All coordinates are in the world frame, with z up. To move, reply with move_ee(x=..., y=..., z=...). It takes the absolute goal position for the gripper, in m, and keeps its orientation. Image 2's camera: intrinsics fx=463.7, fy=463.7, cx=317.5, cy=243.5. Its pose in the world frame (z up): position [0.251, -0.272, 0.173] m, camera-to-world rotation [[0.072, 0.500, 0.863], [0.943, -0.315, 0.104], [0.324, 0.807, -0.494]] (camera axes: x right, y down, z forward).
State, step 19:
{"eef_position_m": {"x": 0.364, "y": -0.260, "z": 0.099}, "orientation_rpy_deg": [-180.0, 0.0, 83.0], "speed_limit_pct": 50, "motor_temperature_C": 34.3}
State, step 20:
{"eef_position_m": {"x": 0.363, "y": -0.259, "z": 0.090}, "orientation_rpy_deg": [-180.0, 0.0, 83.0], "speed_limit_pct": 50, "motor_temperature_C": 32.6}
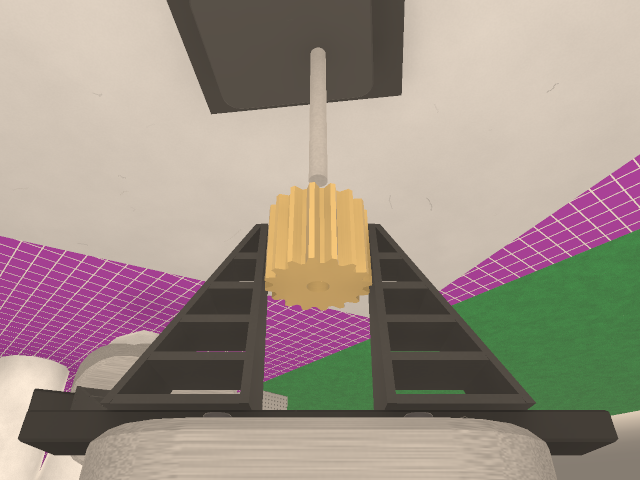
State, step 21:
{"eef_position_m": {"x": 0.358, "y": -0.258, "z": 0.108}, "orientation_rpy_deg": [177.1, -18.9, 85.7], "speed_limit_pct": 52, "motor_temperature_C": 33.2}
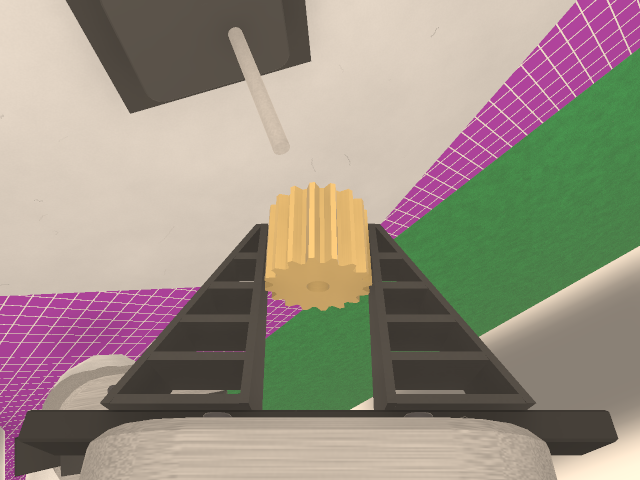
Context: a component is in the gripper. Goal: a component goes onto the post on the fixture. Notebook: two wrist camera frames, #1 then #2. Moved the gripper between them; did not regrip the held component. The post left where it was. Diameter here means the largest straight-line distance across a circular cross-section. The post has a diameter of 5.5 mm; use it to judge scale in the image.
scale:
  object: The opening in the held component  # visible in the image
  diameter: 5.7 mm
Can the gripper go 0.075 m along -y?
move_ee(x=0.358, y=-0.333, z=0.108)
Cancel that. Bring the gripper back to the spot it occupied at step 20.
move_ee(x=0.363, y=-0.259, z=0.090)
